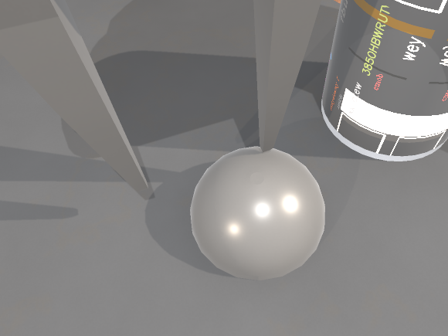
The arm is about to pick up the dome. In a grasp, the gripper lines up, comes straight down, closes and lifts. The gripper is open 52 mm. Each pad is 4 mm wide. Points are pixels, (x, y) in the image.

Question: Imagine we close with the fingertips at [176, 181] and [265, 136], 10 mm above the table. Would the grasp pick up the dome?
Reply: No
